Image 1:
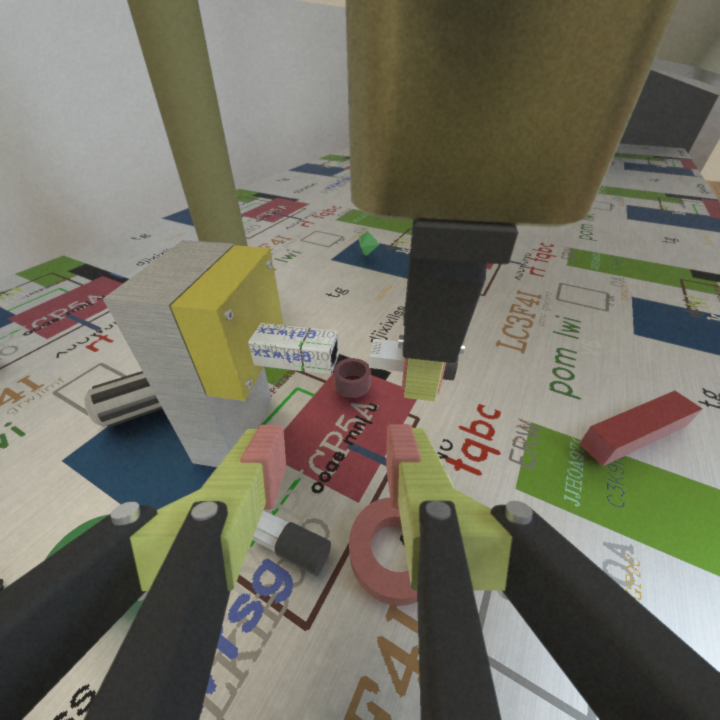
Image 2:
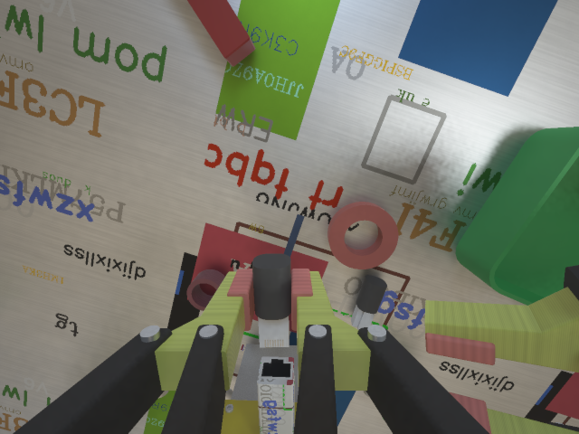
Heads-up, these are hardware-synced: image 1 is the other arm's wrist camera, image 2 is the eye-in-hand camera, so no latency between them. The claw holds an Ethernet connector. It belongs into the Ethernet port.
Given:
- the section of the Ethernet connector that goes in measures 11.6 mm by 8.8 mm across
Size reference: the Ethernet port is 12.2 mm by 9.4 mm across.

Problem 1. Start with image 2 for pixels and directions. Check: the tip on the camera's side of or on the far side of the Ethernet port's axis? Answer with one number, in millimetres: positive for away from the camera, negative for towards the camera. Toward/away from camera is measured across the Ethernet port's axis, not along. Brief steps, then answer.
Image 2: tip at (274, 341), Ethernet port at (276, 369)
Image 1: tip at (370, 352), Ethernet port at (334, 352)
Let g be the gap along the axis, d the offset away from image 2's camera, and s the offset to the right in image 2
s ≈ -0.3 mm
In image 2 it looks 9.9 mm out along the axis: 0.69 g + 0.72 d = 9.9
In image 1 it looks 15.8 mm out along the axis: 0.98 g + 0.15 d - 0.14 s = 15.8
Solving: g = 16.4 mm, d = -1.9 mm
Answer: -1.9

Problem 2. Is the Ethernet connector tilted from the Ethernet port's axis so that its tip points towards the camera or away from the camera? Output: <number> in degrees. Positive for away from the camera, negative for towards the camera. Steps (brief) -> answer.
If it were straight, the Ethernet connector would be seen about 49° from end-on
It's seen about 50° from end-on
Its rear end leans 50 - 49 = 1° away from the camera, so its tip points towards the camera
Answer: -1

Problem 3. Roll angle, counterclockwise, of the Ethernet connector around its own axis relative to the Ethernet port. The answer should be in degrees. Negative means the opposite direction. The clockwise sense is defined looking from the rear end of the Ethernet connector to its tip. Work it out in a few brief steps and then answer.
Across its tip, its midline runs from (260, 342) to (289, 341)
Matched to the Ethernet port, that would run from (260, 341) to (289, 342)
So it's rolled about 2° counterclockwise
Answer: 2

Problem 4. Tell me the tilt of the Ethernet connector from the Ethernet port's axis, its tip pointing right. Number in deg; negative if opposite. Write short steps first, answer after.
Tip at (274, 341)
30 mm back along its center line: (272, 275)
If it were straight, that would be at (272, 275)
The difference has a component of 0.6 px left
At about 2.65 px/mm, that's 0.6 / 2.65 = 0.2 mm
Its rear end leans asin(0.2 / 30) = 0° that way
Answer: 0
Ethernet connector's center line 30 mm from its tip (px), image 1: (440, 361)
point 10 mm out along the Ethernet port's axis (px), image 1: (356, 355)
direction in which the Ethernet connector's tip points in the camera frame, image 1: [-0.99, -0.12, 0.12]
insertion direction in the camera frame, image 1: [-0.98, -0.11, 0.14]
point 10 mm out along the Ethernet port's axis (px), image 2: (275, 350)
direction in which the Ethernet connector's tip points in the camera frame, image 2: [0.02, 0.97, 0.26]
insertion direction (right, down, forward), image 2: [0.01, 0.96, 0.27]
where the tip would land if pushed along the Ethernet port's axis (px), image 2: (275, 374)
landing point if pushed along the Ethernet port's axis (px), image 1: (334, 348)

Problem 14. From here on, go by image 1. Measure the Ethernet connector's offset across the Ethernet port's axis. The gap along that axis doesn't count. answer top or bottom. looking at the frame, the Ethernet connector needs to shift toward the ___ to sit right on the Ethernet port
bottom

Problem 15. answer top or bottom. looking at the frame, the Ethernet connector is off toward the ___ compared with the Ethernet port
top
